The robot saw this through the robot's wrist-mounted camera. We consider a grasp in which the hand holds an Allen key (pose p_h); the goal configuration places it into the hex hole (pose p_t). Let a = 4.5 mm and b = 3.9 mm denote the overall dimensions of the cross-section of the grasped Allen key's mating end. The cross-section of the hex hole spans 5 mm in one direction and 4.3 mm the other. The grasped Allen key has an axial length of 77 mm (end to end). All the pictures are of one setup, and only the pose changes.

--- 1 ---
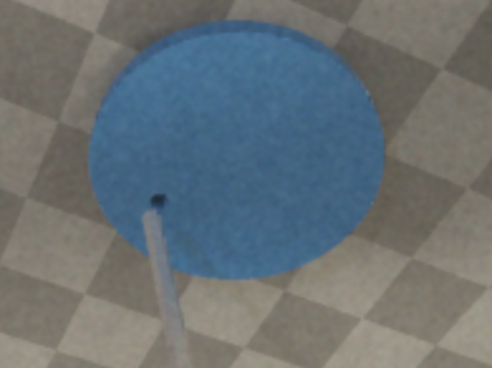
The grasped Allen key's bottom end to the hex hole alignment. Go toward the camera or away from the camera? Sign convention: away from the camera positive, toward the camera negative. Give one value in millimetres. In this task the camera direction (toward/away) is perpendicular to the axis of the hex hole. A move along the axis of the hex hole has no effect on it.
0.2
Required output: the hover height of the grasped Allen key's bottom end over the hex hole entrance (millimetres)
6.7 mm

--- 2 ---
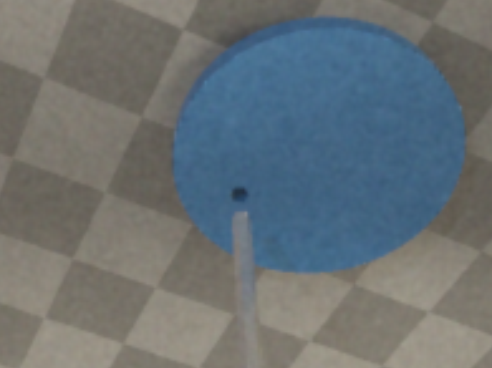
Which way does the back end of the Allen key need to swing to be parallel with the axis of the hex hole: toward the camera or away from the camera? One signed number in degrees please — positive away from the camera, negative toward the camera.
0
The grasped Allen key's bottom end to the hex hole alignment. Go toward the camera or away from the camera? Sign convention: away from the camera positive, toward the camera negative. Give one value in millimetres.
0.0
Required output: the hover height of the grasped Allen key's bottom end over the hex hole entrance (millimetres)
9.3 mm

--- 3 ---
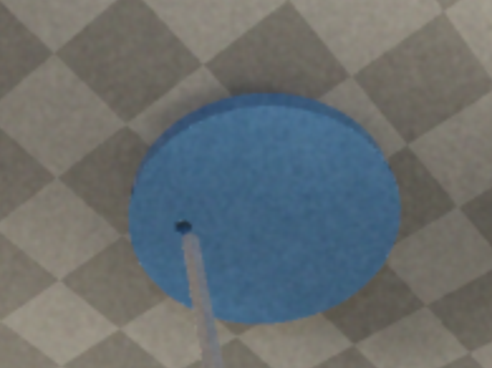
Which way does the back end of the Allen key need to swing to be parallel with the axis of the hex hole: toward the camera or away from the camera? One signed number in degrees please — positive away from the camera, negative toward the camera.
6
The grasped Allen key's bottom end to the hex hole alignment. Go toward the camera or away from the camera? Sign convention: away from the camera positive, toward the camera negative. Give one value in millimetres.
5.4
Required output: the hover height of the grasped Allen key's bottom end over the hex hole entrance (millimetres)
11.9 mm

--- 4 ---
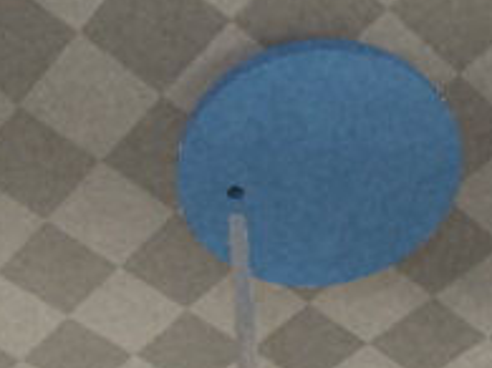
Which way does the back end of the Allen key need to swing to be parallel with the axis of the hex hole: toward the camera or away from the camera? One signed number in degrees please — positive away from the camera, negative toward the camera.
0
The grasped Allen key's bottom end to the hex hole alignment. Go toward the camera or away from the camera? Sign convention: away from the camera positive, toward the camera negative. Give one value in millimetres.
0.2
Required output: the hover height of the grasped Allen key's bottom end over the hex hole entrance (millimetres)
11.0 mm

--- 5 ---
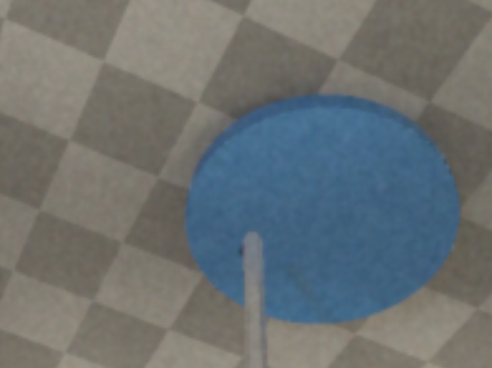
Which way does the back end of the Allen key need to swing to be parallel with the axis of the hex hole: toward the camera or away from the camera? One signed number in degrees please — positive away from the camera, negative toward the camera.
6
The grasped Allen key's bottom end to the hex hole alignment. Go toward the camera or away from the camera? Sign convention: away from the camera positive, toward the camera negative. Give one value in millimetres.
15.0
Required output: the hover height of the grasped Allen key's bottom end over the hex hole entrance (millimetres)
12.7 mm

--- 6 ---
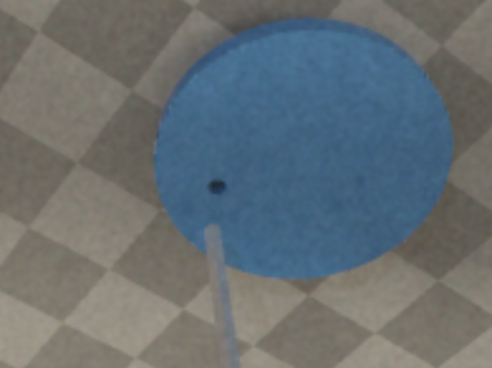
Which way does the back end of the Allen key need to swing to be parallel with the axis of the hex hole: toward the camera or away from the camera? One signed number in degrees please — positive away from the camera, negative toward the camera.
4
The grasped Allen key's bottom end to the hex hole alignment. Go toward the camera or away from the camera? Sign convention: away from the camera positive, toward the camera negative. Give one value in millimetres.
-8.9
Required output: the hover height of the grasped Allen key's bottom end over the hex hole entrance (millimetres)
5.9 mm

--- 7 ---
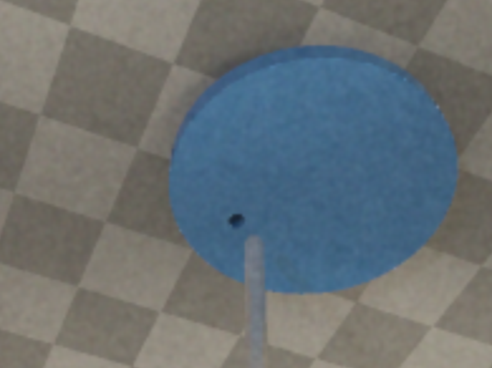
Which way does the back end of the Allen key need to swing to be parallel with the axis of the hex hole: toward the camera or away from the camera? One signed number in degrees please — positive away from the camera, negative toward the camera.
7
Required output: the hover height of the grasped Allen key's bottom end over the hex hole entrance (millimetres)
8.4 mm

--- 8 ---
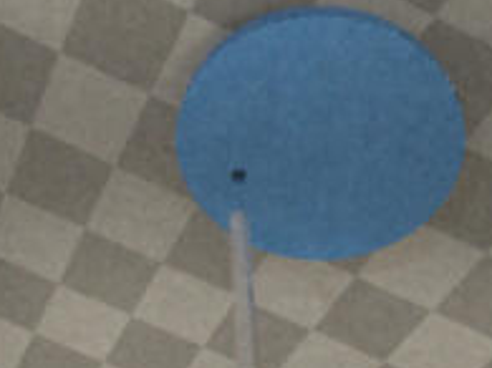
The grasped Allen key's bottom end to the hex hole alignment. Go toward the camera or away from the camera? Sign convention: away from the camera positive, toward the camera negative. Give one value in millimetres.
-0.6
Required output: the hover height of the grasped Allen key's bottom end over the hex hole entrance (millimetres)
16.7 mm
